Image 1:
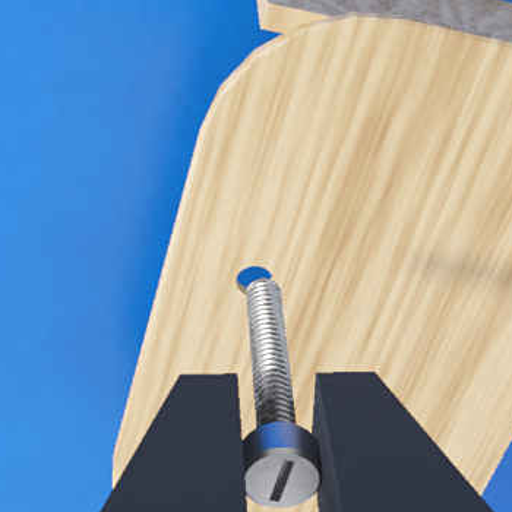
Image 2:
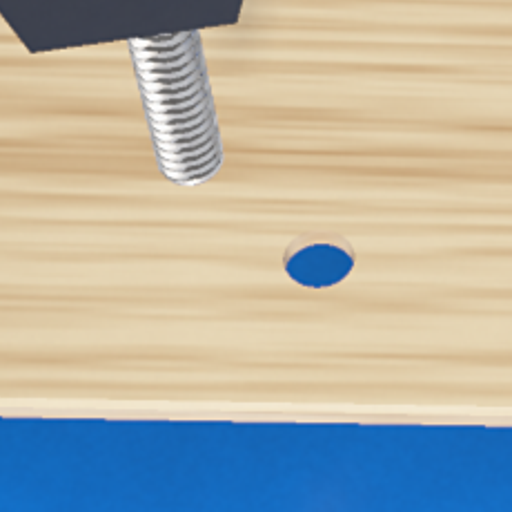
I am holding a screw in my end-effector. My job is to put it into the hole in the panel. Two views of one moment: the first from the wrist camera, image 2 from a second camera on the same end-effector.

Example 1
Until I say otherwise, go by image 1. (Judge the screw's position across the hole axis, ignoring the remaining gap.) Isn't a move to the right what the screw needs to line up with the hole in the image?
No
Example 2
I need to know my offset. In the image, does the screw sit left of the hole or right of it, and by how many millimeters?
Right of it, 1 mm
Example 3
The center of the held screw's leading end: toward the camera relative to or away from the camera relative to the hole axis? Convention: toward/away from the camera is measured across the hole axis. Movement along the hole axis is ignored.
toward
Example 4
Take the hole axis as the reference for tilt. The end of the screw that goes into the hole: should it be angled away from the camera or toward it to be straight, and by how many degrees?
Toward the camera, 2°
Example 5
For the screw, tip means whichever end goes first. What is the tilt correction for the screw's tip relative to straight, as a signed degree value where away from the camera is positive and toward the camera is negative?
-2°
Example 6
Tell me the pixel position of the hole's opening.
[254, 281]
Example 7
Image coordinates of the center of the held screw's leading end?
[263, 292]
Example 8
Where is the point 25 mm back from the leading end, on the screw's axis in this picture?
[278, 444]
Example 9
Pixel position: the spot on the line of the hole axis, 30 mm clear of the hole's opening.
[268, 454]
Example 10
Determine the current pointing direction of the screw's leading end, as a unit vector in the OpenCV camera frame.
[-0.01, -0.58, 0.82]
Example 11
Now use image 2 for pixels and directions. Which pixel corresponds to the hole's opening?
[319, 258]
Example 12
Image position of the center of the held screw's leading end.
[191, 161]
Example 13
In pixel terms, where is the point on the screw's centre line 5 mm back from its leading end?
[179, 107]
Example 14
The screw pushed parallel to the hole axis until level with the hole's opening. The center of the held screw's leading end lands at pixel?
[209, 273]
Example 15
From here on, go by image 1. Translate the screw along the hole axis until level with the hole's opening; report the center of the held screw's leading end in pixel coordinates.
[258, 234]
